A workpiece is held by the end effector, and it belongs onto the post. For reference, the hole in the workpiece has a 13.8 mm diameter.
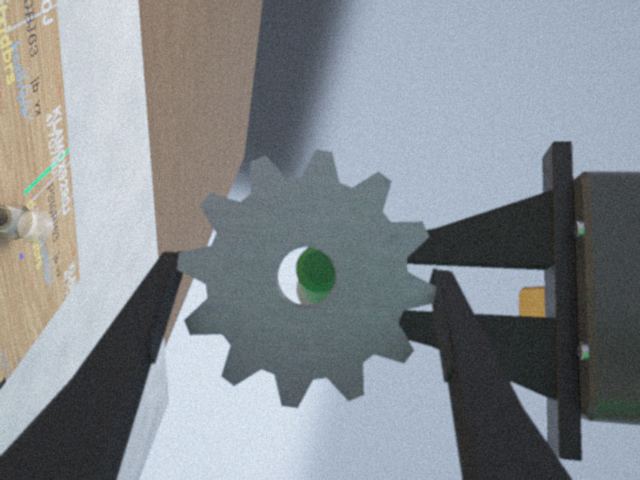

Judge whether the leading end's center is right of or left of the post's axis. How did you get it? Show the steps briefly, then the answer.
Leading end at [307, 276], post at [319, 267]
Gap along the axis ≈ 12.5 mm
Pushed straight on, it lands at [309, 282]
Its miss has a component of 9.4 px left
Scale that way ≈ 3.78 px/mm
Offset = 9.4 / 3.78 = 2.5 mm
Answer: Left

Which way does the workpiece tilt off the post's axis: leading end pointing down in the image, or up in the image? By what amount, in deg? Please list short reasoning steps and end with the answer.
Leading end at [307, 276]
10 mm back along its center line: [307, 277]
If it were straight, that would be at [304, 269]
The difference has a component of 7.9 px down in the image
At about 4.47 px/mm, that's 7.9 / 4.47 = 1.8 mm
Its tail end leans asin(1.8 / 10) = 10° that way, so its leading end points up in the image
Answer: 10° up

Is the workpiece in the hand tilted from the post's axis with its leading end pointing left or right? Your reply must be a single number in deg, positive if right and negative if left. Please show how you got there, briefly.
Leading end at [307, 276]
10 mm back along its center line: [307, 277]
If it were straight, that would be at [304, 269]
The difference has a component of 2.1 px right
At about 4.5 px/mm, that's 2.1 / 4.5 = 0.5 mm
Its tail end leans asin(0.5 / 10) = 3° that way, so its leading end points left
Answer: -3

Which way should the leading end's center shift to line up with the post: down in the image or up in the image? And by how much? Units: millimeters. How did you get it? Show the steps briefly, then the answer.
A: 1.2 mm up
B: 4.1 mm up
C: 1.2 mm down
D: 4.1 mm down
Leading end at [307, 276], post at [319, 267]
Gap along the axis ≈ 12.5 mm
Pushed straight on, it lands at [309, 282]
Its miss has a component of 15.4 px down in the image
Scale that way ≈ 3.75 px/mm
Offset = 15.4 / 3.75 = 4.1 mm
Answer: B
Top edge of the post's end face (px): [319, 250]
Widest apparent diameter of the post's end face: 34 px
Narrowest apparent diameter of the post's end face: 34 px
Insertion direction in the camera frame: [0.03, 0.21, 0.98]
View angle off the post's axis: 9°
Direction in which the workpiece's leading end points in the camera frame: [-0.02, 0.03, 1.00]
